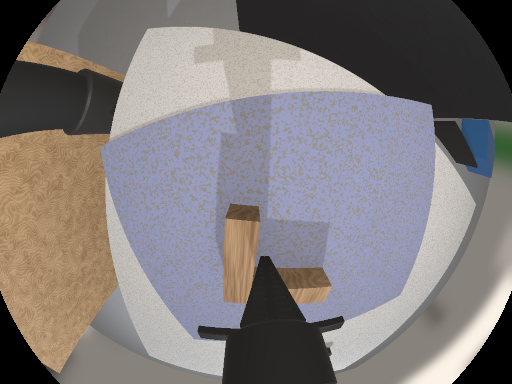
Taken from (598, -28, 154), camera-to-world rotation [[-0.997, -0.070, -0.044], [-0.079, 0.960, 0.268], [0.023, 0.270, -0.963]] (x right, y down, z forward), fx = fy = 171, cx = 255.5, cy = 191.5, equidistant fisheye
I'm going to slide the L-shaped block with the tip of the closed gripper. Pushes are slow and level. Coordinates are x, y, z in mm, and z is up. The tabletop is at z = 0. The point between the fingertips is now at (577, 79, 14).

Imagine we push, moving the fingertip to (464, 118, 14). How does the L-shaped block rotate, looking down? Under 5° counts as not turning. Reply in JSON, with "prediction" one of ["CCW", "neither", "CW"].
{"prediction": "neither"}
